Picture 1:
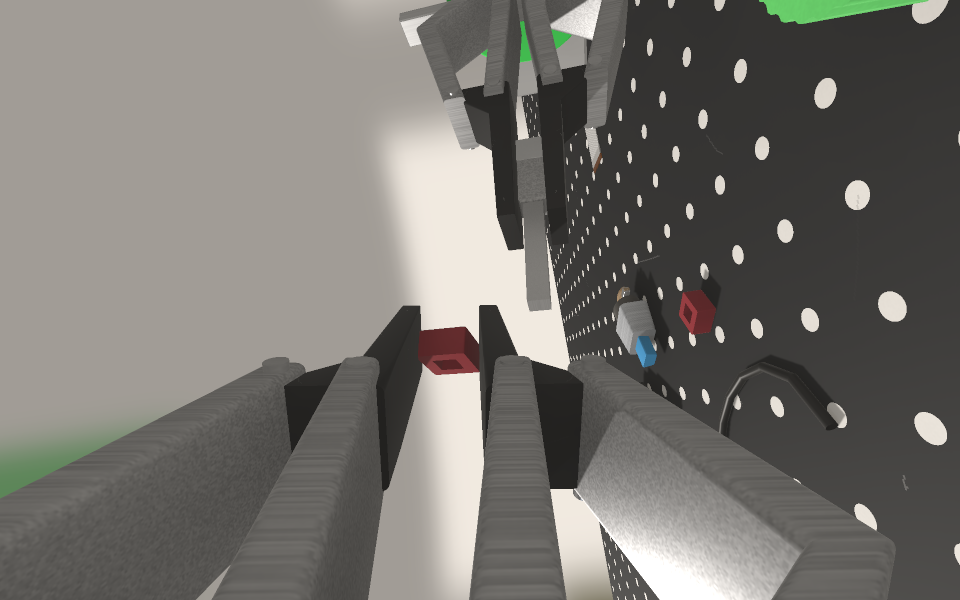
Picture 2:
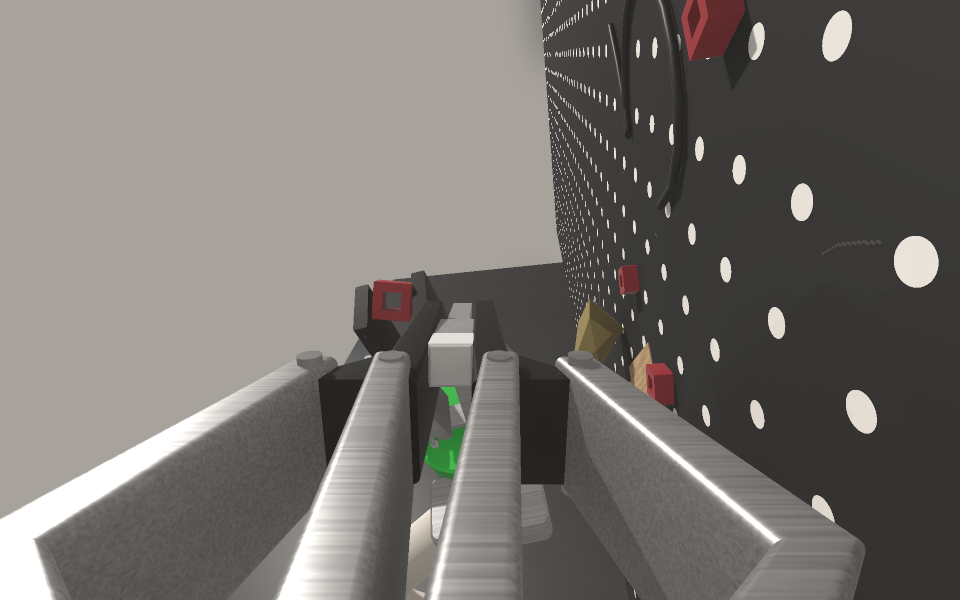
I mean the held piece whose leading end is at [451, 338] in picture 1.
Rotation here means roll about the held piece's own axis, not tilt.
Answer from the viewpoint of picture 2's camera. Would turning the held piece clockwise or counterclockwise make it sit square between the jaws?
counterclockwise
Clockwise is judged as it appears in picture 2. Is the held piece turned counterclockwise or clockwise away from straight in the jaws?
clockwise
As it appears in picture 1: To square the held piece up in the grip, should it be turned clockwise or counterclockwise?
clockwise
